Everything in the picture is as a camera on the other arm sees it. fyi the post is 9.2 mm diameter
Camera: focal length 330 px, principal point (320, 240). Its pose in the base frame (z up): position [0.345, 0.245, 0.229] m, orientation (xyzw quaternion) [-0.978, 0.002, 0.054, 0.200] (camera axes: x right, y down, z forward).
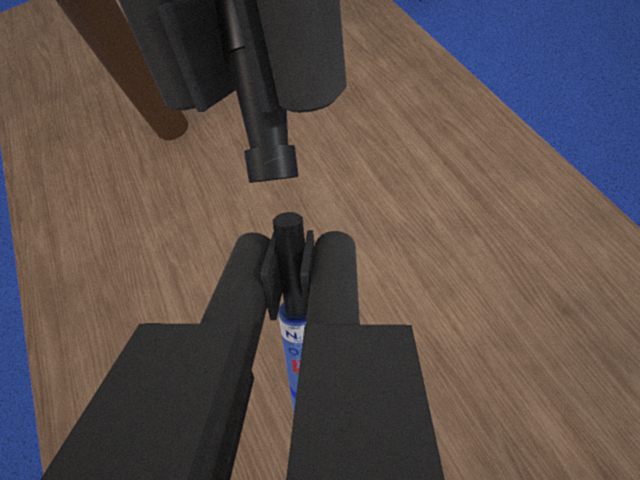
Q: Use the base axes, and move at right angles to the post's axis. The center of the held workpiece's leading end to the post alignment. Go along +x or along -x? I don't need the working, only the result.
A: +x

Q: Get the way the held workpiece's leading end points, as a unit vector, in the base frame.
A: [0.07, -0.82, -0.57]

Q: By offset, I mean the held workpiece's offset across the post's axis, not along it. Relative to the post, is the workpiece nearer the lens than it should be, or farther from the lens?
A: Nearer

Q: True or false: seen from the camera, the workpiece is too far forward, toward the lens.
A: True

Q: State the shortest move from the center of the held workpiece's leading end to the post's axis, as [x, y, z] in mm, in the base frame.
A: [1.5, 3.4, -2.6]

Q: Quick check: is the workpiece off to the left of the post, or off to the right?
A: It's off to the left.

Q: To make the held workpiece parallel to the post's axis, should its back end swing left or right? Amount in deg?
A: 1° right

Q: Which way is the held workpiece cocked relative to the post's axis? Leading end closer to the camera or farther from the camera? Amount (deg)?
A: 19° closer

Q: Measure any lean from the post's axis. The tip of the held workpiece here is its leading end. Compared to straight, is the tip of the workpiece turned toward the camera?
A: Yes

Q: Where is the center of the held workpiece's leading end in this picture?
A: (274, 180)

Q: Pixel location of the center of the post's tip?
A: (287, 217)

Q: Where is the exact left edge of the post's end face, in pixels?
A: (274, 218)

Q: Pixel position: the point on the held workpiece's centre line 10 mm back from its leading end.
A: (268, 141)

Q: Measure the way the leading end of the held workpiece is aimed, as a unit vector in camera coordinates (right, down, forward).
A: [0.12, 0.98, 0.19]

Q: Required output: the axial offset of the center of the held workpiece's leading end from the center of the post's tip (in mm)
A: 13

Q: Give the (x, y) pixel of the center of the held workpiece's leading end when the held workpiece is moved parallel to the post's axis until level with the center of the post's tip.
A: (279, 224)

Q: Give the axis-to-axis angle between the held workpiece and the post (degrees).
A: 19
